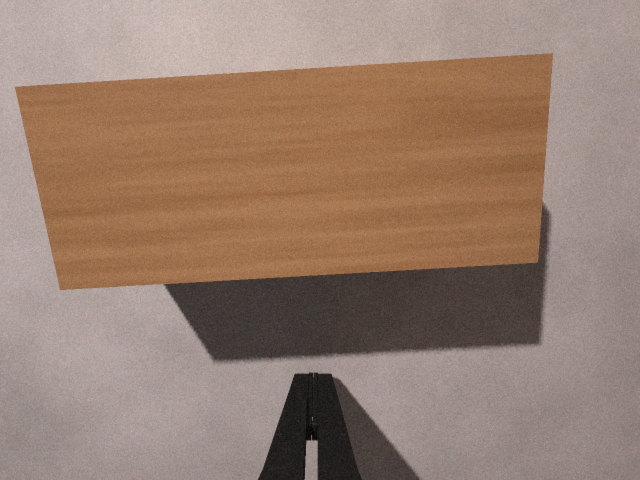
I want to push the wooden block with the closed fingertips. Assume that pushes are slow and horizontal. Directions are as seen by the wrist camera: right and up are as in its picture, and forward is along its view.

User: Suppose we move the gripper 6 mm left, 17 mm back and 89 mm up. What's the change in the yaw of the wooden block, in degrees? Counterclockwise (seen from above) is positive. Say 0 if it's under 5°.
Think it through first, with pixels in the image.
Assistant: The push goes from (313, 379) to (296, 177).
In the image, it goes mostly up.
The center of mass is at (296, 179).
The push's line passes through the center of mass.
Pushing up, through the center of mass, slides it with almost no turn.
Answer: 0
